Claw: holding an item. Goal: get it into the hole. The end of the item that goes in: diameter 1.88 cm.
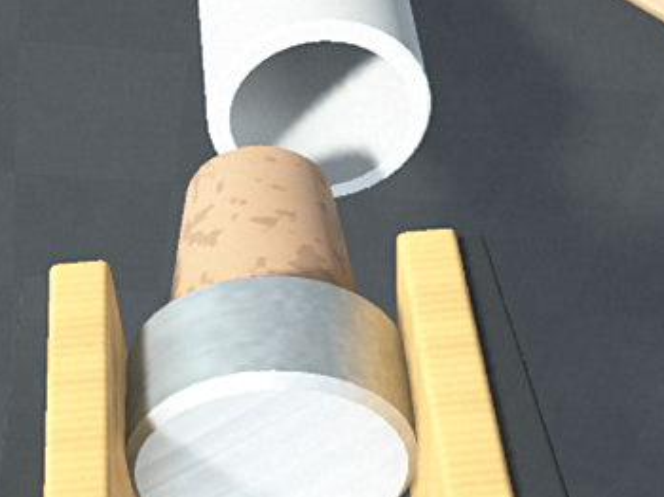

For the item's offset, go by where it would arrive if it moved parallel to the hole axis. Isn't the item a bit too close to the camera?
No

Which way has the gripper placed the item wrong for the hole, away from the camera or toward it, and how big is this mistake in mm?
Away from the camera, 2.1 mm.

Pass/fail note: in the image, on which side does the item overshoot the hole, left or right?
Left

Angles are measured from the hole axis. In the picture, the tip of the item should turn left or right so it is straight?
left

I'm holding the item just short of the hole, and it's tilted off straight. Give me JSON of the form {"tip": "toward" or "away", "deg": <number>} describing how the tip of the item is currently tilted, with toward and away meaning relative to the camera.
{"tip": "toward", "deg": 2}

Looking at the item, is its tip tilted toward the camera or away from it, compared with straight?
toward

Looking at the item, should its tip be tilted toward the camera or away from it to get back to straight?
away
